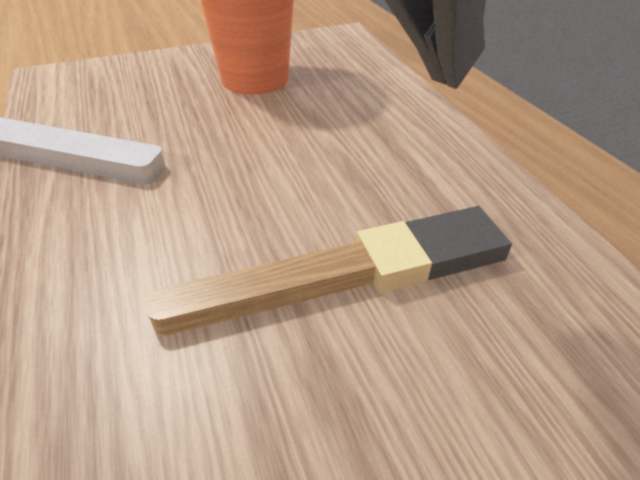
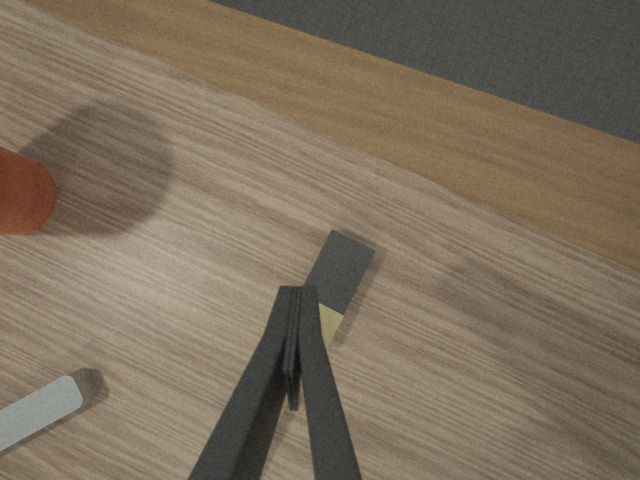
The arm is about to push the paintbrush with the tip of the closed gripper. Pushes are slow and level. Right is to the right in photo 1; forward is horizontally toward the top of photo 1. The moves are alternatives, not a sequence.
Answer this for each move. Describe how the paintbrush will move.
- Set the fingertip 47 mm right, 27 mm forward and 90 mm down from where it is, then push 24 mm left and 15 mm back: It slides along with almost no turn.
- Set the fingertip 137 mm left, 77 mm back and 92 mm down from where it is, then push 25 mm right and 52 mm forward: It slides, and turns clockwise by about 15° (seen from above).
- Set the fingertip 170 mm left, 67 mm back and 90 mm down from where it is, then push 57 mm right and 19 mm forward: It slides along with almost no turn.
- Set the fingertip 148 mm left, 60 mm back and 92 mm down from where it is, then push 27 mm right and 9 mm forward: It slides along with almost no turn.
